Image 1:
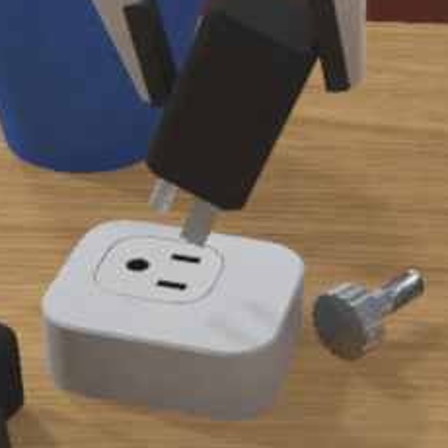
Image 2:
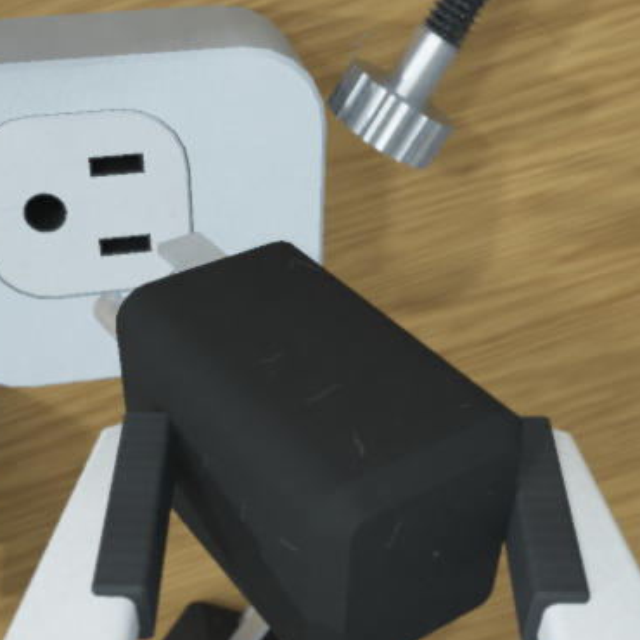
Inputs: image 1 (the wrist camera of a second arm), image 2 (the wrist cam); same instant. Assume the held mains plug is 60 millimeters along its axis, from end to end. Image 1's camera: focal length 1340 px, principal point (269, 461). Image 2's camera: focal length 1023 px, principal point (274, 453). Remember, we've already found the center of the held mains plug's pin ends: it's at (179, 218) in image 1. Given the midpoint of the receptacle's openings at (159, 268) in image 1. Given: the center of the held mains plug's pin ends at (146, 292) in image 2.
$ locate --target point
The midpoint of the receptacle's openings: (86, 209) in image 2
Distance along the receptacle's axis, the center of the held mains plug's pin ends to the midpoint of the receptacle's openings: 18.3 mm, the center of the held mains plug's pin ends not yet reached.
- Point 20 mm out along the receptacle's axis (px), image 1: (158, 199)
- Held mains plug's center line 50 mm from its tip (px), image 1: (257, 49)
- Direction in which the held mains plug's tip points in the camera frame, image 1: [-0.39, 0.62, 0.69]
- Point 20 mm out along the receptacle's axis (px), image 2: (94, 277)
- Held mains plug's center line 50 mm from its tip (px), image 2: (368, 507)
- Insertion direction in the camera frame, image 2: [-0.20, -0.62, 0.76]
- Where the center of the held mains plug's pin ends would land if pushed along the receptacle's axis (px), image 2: (134, 231)
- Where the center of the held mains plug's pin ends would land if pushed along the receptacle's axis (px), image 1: (180, 281)

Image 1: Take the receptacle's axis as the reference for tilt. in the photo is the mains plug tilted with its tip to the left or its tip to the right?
left

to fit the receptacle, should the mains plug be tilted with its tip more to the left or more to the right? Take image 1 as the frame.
right

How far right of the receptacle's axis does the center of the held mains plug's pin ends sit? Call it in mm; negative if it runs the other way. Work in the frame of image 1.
5.1

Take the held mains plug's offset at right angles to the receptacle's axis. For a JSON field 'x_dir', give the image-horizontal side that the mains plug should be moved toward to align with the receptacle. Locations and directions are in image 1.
left

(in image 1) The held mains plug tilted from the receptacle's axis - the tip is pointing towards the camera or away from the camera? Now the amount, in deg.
Away, 8°

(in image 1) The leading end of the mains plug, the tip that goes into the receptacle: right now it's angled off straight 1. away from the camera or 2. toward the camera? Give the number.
1

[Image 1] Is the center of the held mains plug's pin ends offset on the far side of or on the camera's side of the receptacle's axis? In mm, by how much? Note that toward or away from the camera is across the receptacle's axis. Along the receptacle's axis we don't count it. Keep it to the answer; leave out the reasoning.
Camera's side, 5.9 mm

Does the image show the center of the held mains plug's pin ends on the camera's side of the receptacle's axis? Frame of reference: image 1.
Yes
